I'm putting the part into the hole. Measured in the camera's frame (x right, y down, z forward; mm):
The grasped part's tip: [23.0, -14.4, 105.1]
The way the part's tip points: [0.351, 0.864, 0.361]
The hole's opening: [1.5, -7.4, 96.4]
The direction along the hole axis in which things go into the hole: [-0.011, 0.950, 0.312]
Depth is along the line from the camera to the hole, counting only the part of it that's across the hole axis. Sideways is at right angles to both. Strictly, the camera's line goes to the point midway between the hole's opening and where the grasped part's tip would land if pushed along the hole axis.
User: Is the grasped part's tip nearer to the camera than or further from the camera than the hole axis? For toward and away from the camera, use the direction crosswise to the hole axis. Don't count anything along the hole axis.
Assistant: further
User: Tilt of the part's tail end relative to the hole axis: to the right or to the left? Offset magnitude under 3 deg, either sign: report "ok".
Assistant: left
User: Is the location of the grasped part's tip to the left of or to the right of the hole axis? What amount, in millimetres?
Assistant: right, 19.9 mm
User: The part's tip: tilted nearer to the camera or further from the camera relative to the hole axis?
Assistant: further
